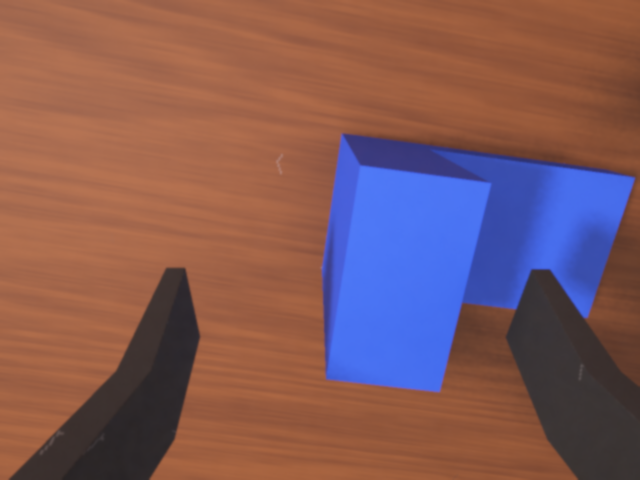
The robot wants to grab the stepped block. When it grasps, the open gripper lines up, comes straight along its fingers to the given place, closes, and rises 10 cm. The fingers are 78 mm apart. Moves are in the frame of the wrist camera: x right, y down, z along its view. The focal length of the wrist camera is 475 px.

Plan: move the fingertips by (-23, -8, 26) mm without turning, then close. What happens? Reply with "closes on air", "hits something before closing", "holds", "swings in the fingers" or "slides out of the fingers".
hits something before closing
